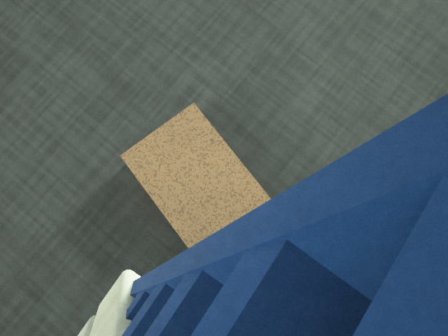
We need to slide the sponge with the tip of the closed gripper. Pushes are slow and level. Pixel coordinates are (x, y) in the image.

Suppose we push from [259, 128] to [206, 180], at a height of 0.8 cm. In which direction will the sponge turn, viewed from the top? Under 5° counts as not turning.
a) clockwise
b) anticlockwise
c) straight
c
